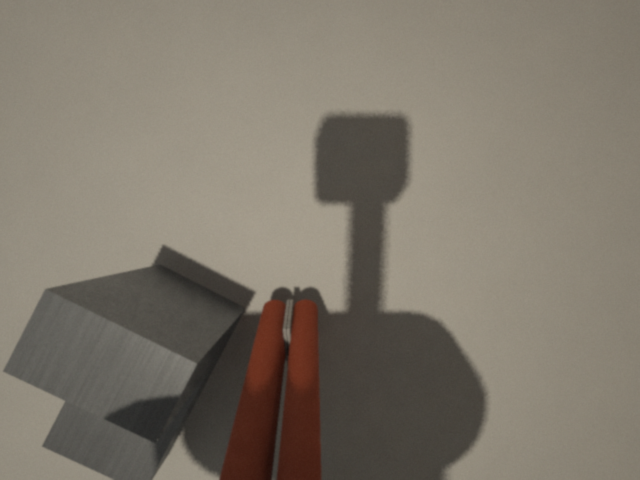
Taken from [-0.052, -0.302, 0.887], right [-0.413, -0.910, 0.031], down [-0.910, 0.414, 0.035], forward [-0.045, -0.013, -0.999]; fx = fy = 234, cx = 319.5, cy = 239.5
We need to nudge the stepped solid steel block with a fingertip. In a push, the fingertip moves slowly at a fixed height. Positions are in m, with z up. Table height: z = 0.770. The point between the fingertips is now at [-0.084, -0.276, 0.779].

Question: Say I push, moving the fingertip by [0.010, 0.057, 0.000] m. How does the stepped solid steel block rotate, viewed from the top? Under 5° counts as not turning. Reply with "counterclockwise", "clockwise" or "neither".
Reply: counterclockwise

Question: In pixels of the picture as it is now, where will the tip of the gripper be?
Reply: [169, 349]

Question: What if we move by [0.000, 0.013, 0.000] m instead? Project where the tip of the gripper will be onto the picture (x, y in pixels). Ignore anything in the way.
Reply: [264, 329]
